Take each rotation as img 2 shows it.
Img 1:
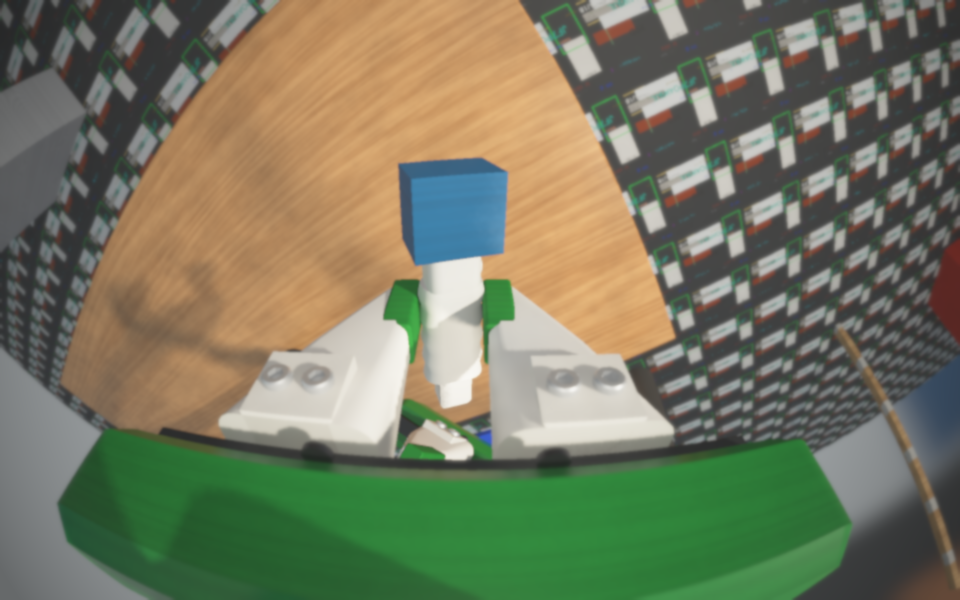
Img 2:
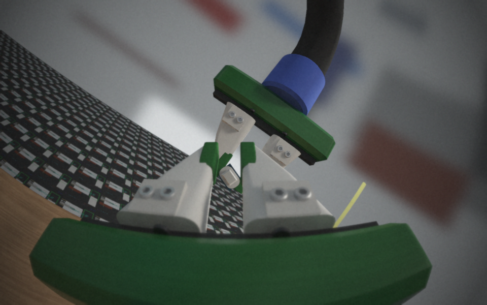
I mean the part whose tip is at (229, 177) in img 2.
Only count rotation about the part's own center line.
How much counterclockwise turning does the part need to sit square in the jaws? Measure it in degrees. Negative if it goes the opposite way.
19
